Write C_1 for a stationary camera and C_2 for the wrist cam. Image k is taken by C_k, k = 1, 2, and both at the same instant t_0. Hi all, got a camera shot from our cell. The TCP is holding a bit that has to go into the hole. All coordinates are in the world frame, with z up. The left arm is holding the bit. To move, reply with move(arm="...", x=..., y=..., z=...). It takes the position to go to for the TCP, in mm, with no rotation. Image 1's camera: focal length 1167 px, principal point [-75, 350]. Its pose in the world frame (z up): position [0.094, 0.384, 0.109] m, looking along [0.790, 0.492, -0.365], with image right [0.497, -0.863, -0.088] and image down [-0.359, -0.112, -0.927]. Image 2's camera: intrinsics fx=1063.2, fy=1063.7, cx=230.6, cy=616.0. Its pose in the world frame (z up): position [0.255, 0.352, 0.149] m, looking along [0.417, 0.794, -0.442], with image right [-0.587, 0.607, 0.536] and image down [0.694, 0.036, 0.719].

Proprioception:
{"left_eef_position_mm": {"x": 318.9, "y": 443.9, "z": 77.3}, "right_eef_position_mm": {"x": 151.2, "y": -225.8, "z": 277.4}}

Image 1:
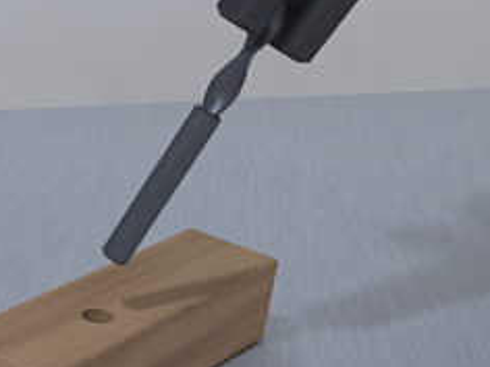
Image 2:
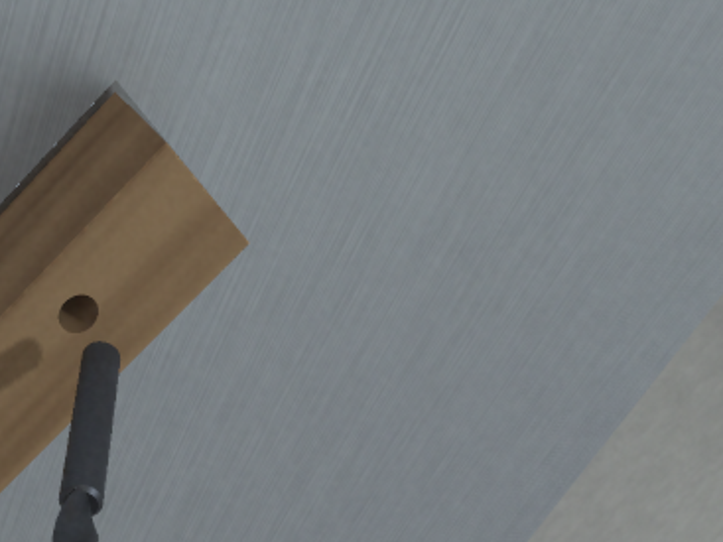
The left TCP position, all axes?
{"x": 318.9, "y": 443.9, "z": 77.3}
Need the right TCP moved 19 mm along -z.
move(arm="right", x=151.2, y=-225.8, z=258.4)
